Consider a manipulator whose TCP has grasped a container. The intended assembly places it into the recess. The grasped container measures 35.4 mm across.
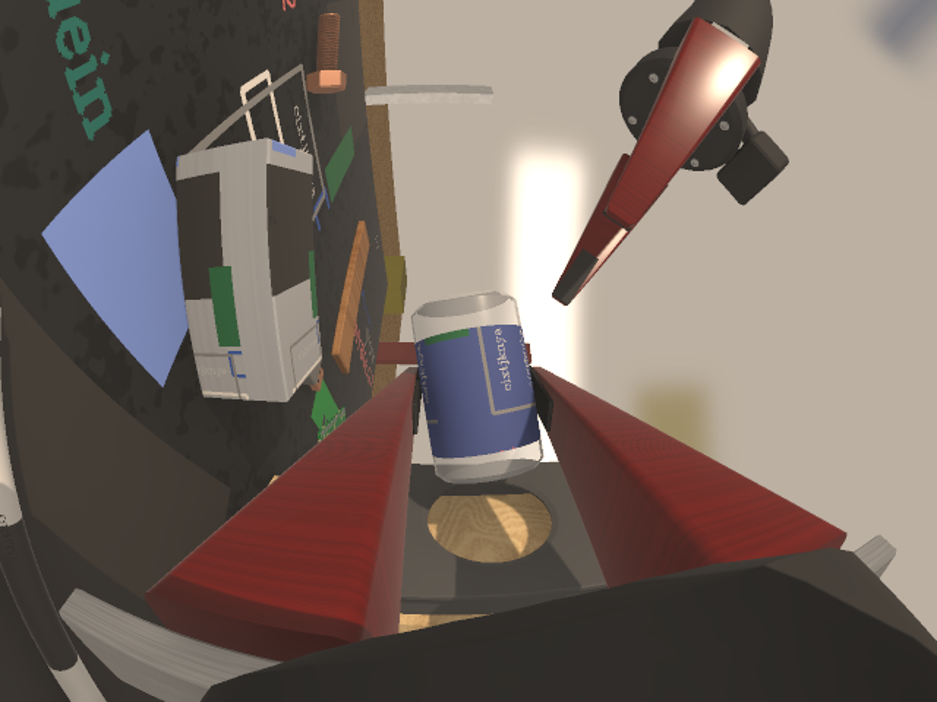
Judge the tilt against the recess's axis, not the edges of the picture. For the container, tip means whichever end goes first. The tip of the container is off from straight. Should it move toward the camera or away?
away
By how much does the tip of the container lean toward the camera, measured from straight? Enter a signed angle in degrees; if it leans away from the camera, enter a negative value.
23°
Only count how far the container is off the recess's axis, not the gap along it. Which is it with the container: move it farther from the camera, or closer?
Move it closer to the camera, 7.7 mm.
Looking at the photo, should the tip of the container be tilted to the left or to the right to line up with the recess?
To the left.
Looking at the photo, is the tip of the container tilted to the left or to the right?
To the right.
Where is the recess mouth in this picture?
[490, 515]
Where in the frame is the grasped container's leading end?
[490, 470]
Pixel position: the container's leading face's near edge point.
[484, 482]
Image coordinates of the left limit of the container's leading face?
[443, 477]
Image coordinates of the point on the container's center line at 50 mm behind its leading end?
[465, 320]
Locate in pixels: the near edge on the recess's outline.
[487, 560]
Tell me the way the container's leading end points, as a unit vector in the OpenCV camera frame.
[0.16, 0.98, -0.14]
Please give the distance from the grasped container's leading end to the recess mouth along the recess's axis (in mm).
13.0 mm
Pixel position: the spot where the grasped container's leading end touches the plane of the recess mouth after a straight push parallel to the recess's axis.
[488, 500]
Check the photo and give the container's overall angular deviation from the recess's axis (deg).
26 degrees
